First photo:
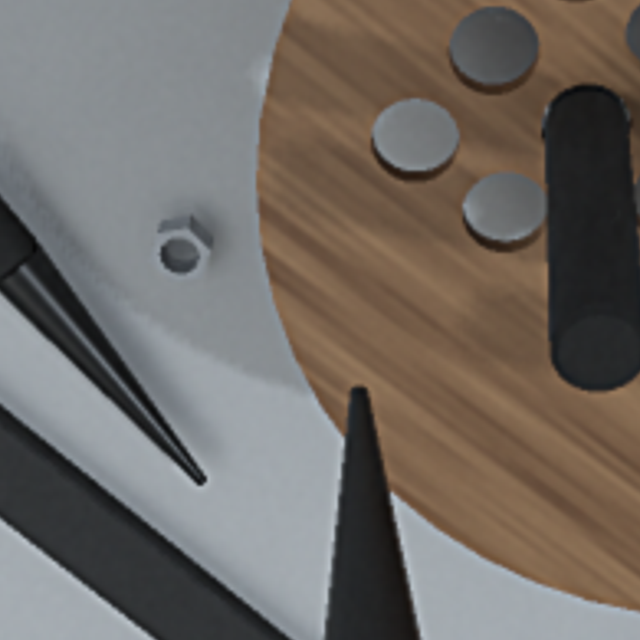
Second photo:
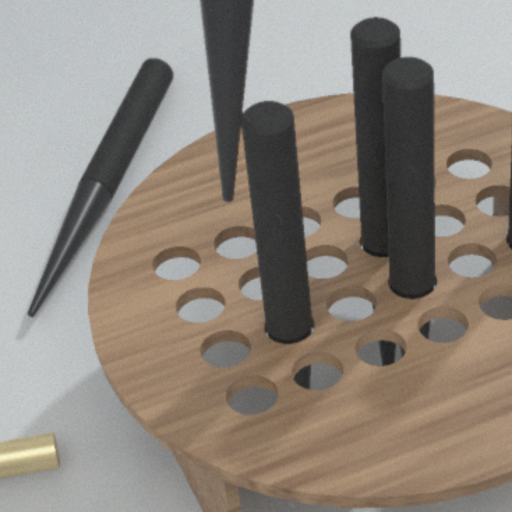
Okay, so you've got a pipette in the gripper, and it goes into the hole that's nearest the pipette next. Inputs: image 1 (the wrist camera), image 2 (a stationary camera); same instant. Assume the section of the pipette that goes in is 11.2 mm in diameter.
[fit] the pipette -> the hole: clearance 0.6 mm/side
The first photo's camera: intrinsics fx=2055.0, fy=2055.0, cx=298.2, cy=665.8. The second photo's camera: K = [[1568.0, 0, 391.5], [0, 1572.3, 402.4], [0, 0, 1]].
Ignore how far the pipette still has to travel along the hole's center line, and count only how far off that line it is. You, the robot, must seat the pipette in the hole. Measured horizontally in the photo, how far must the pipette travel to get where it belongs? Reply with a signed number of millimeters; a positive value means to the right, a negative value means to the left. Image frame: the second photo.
-0.6 mm
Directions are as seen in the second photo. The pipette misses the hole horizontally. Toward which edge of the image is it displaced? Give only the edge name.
right
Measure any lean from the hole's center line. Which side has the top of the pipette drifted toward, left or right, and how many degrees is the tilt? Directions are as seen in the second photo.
Right, 6°
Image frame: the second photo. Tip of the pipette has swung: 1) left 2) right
1
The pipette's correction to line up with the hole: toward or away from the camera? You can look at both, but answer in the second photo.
Away
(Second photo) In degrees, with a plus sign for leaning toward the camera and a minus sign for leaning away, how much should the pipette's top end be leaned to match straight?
+2°
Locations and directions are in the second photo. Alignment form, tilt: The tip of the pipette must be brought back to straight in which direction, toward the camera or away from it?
The tip must be brought back 2° away from the camera.
